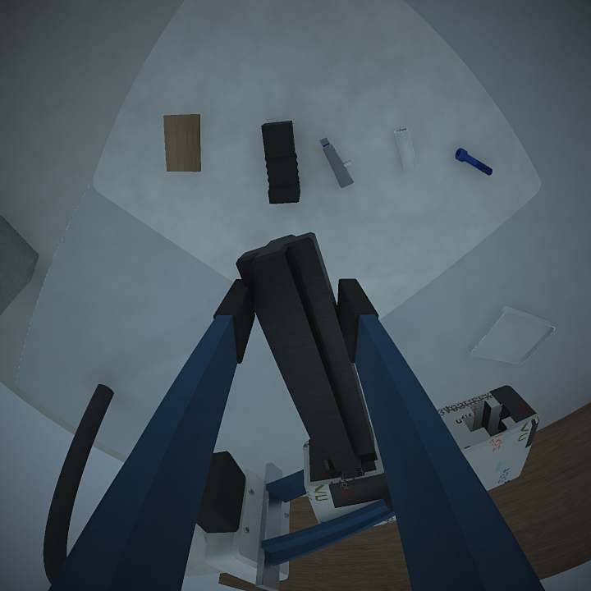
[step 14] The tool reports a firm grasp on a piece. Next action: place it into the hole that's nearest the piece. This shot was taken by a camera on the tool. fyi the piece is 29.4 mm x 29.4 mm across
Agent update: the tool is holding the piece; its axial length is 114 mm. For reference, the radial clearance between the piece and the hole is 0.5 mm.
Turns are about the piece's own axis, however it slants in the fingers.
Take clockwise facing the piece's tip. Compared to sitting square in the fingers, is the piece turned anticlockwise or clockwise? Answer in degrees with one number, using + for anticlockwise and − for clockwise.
7

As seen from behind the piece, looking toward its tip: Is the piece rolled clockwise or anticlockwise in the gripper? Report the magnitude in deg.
clockwise, 7°

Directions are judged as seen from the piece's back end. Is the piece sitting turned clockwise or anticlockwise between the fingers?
clockwise

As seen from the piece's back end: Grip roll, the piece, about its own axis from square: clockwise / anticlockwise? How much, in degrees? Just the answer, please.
clockwise, 7°

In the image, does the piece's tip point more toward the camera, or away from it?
away
